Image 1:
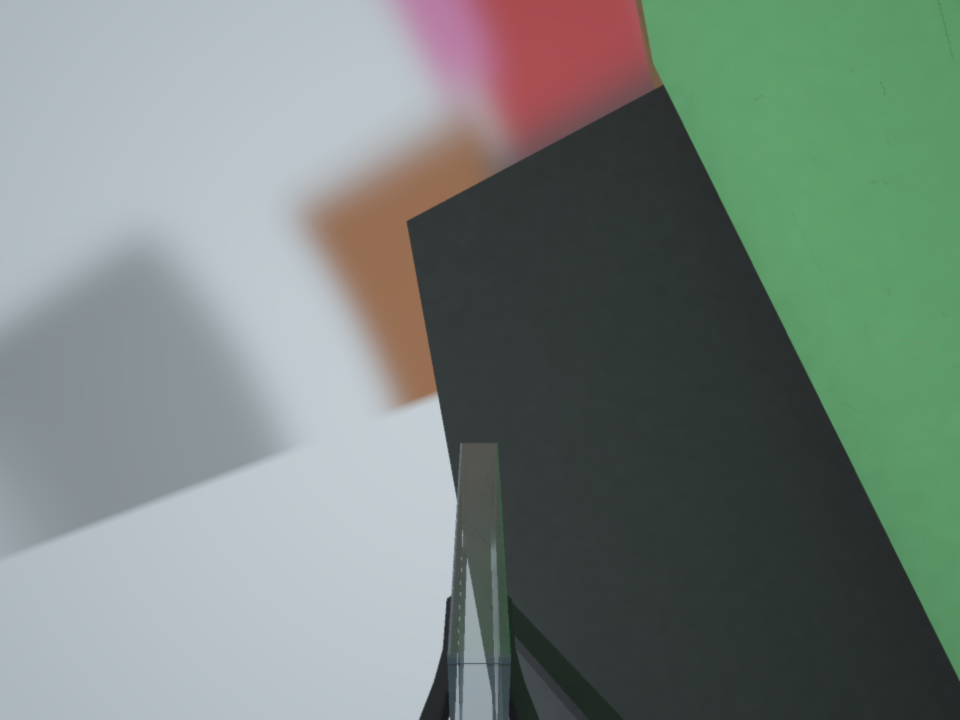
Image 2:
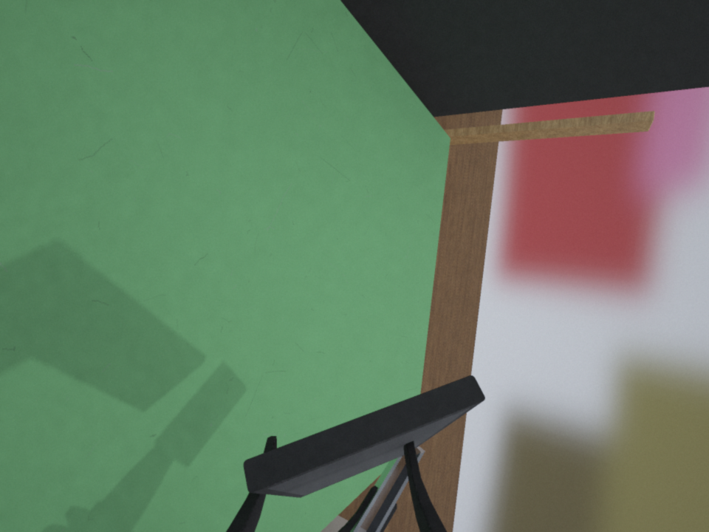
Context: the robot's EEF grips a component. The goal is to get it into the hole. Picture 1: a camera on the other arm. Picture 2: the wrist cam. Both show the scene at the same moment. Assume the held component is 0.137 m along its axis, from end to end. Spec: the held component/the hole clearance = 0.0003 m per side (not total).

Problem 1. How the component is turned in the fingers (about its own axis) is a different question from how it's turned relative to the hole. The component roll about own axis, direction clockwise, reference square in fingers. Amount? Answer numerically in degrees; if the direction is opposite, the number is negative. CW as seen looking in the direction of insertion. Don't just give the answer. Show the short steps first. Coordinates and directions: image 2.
Across its tip, its midline runs from (351, 460) to (356, 474)
Square in the fingers, that would run from (354, 460) to (353, 475)
So it's rolled about 21° anticlockwise
Answer: -21
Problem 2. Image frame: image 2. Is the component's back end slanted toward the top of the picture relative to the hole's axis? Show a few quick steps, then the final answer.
Tip at (353, 467)
50 mm back along its center line: (357, 459)
If it were straight, that would be at (366, 451)
The difference has a component of 7.7 px toward the bottom of the picture
At about 2.33 px/mm, that's 7.7 / 2.33 = 3.3 mm
Its back end leans asin(3.3 / 50) = 4° that way, so its tip points toward the top of the picture
Answer: No
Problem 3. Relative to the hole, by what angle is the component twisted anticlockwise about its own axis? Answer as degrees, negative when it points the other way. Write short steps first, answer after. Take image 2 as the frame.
Across its tip, its midline runs from (351, 460) to (356, 474)
Matched to the hole, that would run from (348, 463) to (359, 472)
So it's rolled about 33° clockwise
Answer: -33
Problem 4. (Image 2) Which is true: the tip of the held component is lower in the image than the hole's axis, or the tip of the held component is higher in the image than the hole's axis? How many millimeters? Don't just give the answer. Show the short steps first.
Tip at (353, 467), hole at (386, 497)
Gap along the axis ≈ 13.1 mm
Pushed straight in, it lands at (351, 470)
Its miss has a component of 25.9 px toward the top of the picture
Scale that way ≈ 1.9 px/mm
Offset = 25.9 / 1.9 = 13.6 mm
Answer: 13.6 mm higher
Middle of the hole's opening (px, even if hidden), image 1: (479, 637)
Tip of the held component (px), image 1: (563, 672)
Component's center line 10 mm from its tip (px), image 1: (562, 696)
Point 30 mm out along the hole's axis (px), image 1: (479, 701)
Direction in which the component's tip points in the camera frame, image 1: [-0.03, -0.95, -0.32]
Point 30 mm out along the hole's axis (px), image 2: (397, 492)
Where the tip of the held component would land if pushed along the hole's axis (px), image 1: (566, 642)
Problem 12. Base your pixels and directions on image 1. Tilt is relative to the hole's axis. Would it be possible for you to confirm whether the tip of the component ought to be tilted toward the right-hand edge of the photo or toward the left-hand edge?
It ought to be tilted toward the right-hand edge.
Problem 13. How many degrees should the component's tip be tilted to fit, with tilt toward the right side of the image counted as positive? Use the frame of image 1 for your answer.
2°
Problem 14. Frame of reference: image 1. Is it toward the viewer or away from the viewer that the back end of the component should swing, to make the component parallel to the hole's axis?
Away
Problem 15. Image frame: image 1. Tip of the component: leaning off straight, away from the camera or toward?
Away
